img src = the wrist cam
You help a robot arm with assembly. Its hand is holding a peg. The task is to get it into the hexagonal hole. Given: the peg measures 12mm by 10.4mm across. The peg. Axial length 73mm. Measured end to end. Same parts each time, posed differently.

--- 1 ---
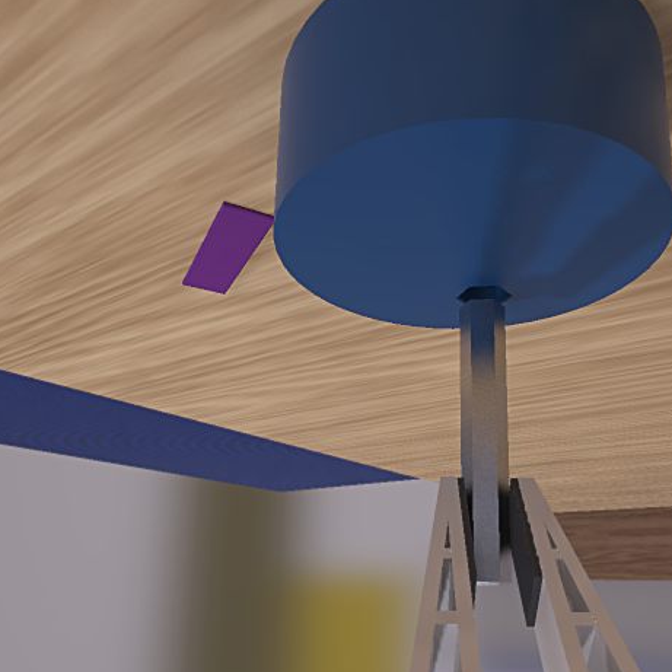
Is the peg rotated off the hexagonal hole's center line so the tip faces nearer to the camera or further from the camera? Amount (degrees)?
0 degrees
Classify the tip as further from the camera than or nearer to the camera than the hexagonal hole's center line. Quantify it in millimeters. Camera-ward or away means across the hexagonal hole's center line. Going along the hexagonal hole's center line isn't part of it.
0.4 mm nearer
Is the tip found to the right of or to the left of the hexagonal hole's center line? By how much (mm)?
0.6 mm left

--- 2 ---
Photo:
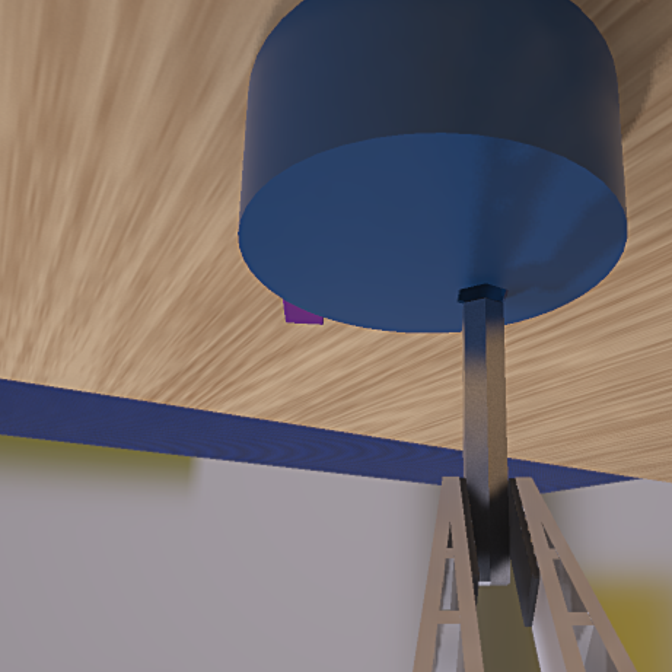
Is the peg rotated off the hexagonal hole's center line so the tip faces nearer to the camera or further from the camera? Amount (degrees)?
0 degrees
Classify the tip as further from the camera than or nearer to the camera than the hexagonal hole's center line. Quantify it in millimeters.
0.0 mm
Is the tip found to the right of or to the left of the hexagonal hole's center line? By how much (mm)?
0.0 mm

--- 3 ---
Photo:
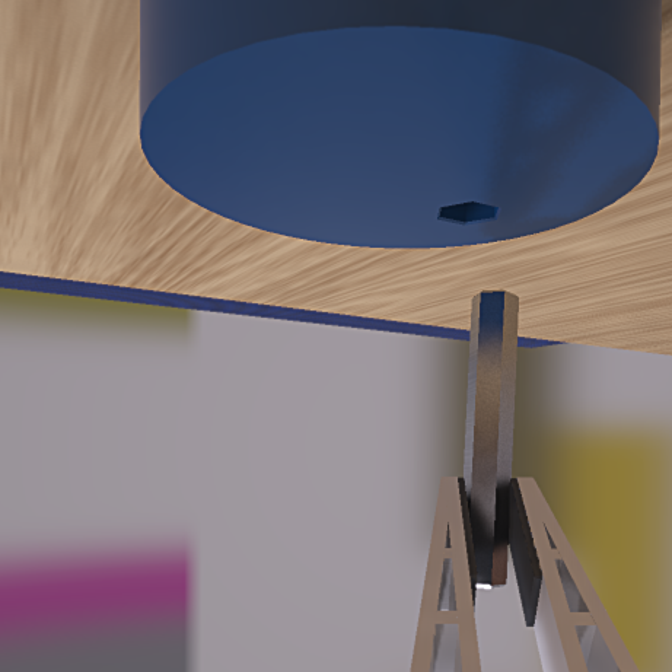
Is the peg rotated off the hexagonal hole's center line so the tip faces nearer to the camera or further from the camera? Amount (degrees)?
5 degrees further
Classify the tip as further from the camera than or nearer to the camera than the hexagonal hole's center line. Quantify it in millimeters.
26.0 mm further
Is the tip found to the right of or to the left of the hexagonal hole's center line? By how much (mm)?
6.4 mm right

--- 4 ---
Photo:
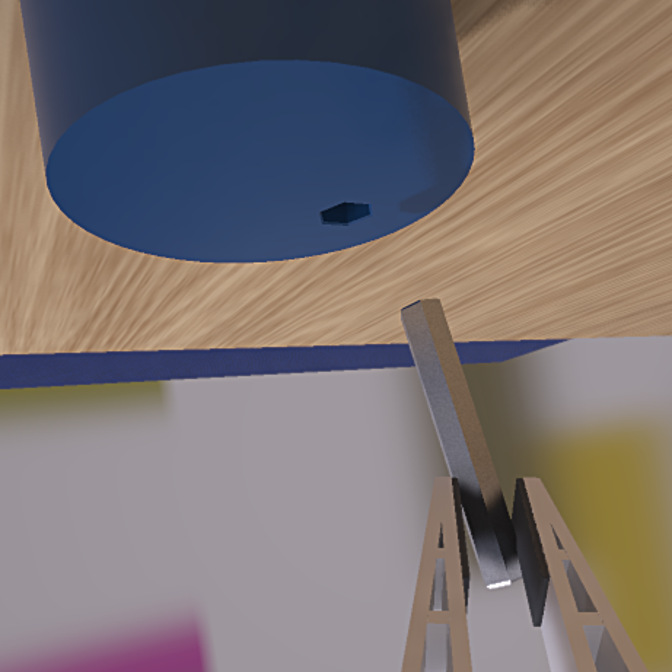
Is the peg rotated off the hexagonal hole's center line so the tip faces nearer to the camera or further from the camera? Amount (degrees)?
4 degrees further
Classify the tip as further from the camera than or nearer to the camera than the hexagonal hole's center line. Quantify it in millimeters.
5.2 mm further
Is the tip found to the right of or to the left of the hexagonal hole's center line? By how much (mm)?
14.5 mm right

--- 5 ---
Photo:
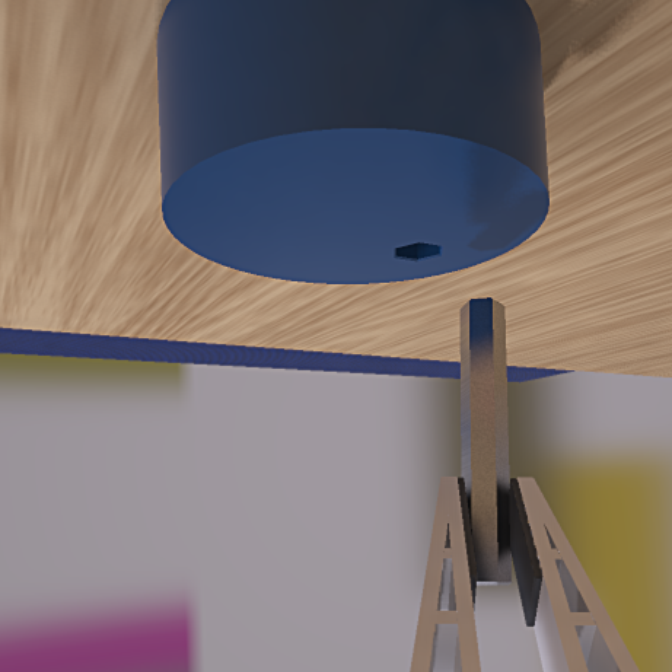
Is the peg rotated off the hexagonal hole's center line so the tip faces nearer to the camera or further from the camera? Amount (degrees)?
10 degrees further
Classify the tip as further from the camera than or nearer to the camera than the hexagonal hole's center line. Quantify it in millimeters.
0.0 mm
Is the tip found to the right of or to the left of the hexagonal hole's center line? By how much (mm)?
16.4 mm right

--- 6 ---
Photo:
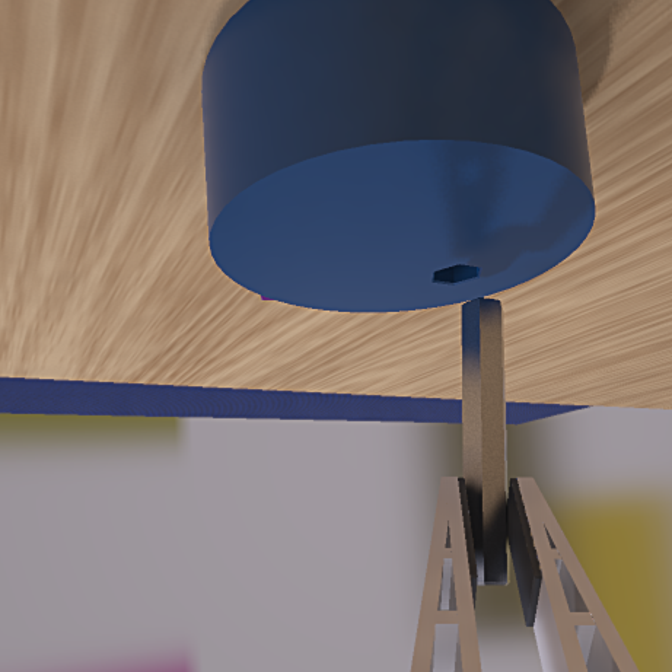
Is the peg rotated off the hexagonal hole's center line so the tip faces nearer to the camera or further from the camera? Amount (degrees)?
6 degrees further
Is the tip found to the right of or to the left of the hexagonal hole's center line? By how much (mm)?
6.0 mm right
